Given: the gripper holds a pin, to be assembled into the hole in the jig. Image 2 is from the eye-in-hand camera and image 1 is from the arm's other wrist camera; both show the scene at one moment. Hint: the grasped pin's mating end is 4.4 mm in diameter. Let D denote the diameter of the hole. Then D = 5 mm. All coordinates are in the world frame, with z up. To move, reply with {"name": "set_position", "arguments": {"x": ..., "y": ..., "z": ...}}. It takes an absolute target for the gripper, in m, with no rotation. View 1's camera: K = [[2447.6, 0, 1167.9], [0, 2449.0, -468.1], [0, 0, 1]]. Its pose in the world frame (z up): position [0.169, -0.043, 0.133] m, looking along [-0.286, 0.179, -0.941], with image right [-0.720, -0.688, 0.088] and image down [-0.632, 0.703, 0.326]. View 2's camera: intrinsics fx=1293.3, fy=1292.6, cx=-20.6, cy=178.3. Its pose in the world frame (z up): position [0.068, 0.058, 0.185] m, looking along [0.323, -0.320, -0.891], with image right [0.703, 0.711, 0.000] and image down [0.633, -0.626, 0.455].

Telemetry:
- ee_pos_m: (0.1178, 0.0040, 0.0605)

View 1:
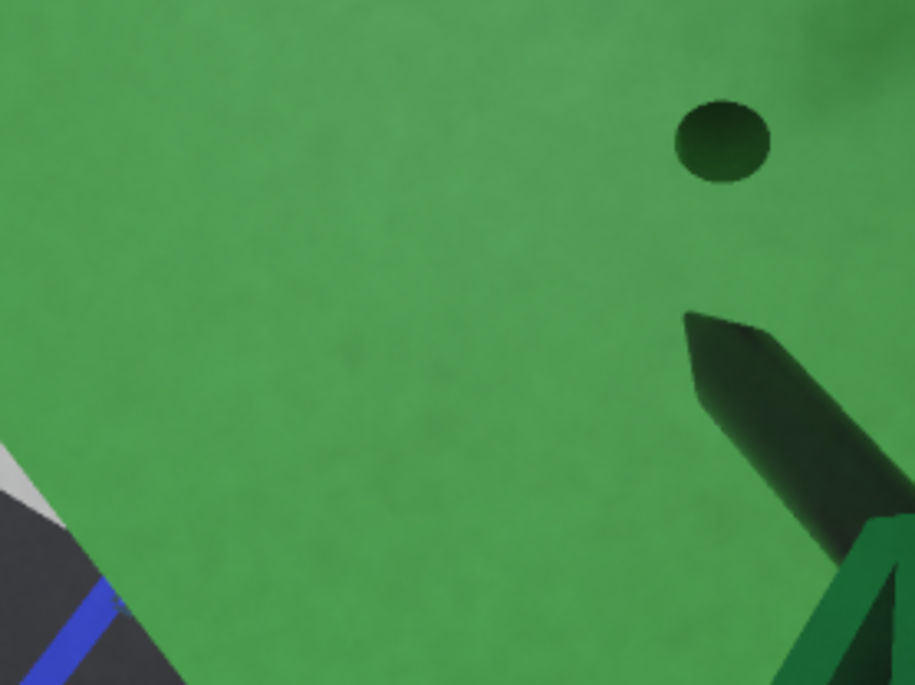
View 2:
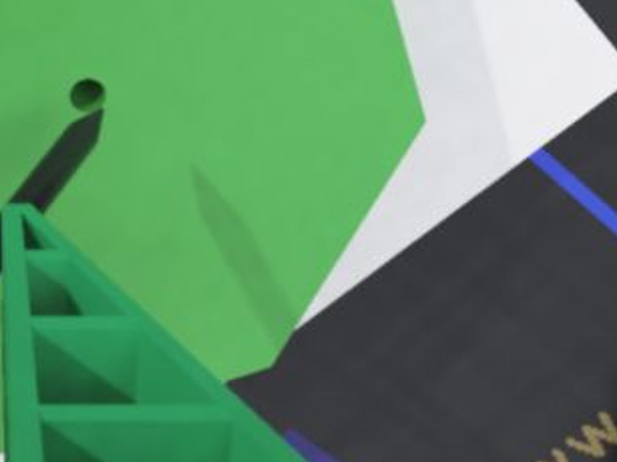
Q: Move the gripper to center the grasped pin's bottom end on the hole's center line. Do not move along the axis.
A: {"name": "set_position", "arguments": {"x": 0.1191, "y": 0.0014, "z": 0.0605}}
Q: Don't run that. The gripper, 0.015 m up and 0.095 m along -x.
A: {"name": "set_position", "arguments": {"x": 0.0228, "y": 0.0040, "z": 0.0755}}
